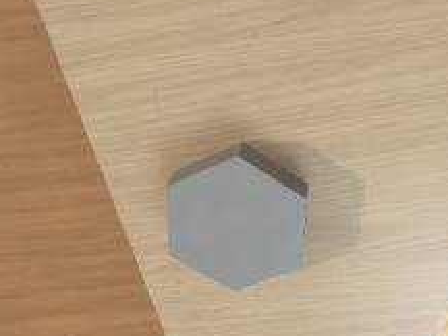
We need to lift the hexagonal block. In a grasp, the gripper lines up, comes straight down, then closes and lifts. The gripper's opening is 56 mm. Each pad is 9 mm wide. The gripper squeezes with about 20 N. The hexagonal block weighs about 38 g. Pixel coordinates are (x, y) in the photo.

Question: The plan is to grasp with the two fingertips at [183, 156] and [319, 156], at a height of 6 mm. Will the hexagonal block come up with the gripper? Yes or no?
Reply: No
